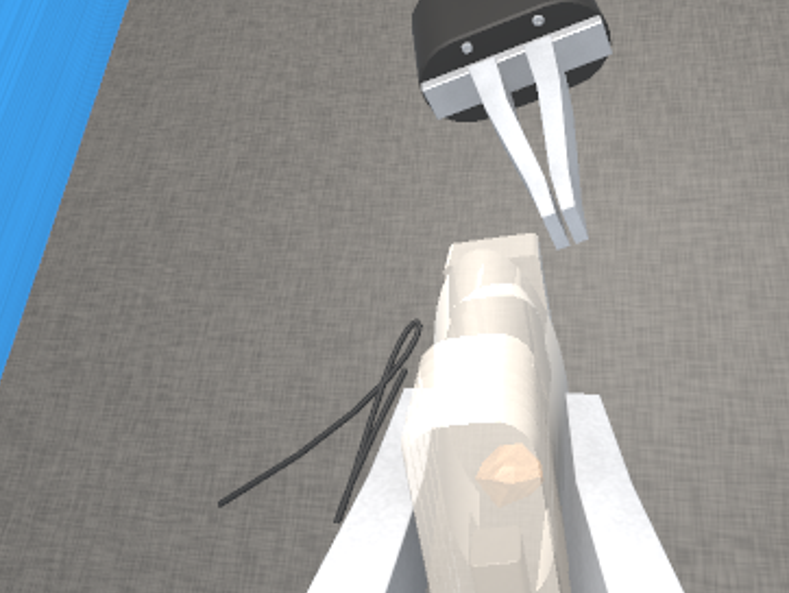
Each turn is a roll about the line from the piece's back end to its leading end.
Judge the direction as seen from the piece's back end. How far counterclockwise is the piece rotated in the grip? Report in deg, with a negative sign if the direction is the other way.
10
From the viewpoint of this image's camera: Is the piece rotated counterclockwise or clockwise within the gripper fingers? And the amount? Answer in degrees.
10 degrees counterclockwise
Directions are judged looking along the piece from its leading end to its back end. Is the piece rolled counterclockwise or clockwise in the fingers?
clockwise
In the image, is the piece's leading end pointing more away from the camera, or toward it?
away
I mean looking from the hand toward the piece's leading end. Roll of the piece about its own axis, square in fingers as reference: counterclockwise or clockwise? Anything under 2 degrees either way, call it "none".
counterclockwise
